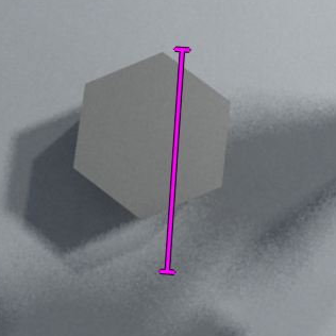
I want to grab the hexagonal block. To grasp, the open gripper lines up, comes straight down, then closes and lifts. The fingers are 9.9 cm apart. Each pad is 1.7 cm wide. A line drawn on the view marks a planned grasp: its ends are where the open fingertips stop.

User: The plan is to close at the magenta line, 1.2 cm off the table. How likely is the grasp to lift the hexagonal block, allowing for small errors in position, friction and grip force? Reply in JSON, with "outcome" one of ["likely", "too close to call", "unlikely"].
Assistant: {"outcome": "likely"}
